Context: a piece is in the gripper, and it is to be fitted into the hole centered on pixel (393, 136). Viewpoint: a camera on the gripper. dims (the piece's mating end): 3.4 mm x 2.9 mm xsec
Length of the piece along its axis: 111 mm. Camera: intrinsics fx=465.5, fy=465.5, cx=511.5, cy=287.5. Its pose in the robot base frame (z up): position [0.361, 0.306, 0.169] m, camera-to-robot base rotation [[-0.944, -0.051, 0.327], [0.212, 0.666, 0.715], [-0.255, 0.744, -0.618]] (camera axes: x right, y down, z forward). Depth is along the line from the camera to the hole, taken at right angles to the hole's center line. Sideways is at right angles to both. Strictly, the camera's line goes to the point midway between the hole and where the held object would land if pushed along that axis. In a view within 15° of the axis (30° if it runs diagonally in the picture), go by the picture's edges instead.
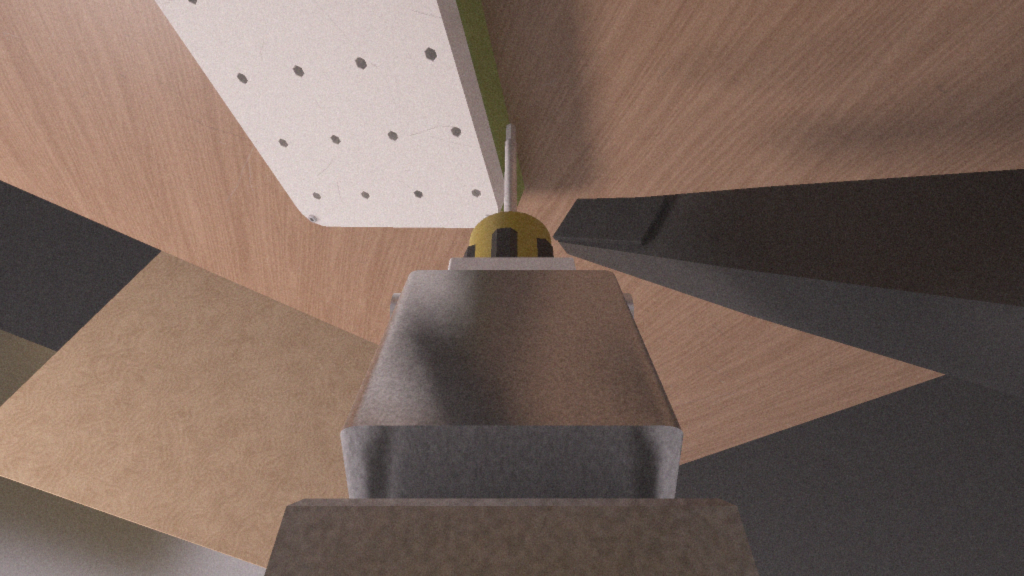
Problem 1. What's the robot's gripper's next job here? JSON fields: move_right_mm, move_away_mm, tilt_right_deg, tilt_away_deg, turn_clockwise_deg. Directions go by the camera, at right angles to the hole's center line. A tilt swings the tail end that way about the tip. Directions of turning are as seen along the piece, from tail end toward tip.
{"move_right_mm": -31.7, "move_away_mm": 39.6, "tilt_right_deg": -10, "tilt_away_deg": 12, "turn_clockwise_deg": -12}
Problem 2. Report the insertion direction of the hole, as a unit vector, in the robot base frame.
[0.00, 0.00, -1.00]
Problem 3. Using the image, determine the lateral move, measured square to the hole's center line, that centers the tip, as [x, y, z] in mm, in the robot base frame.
[50.4, 4.9, 0.0]
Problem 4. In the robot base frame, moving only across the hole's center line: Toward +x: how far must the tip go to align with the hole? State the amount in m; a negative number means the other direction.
0.0504
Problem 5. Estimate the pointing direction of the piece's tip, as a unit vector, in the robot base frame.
[0.26, 0.01, -0.96]
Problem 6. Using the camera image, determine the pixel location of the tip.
(510, 127)
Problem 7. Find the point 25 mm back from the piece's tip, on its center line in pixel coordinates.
(510, 170)
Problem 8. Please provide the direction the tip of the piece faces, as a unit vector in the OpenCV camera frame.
[0.00, -0.72, 0.69]
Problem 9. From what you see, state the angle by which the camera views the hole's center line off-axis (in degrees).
43
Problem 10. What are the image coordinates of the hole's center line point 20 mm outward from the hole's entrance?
(369, 167)
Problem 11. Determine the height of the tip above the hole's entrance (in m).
0.0084
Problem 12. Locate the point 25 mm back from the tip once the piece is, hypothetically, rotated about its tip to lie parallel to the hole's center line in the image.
(488, 173)
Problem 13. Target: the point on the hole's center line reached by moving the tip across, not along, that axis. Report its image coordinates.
(383, 148)
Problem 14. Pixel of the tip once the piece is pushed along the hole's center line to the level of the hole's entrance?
(517, 114)
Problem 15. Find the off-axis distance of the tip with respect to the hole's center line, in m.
0.0507
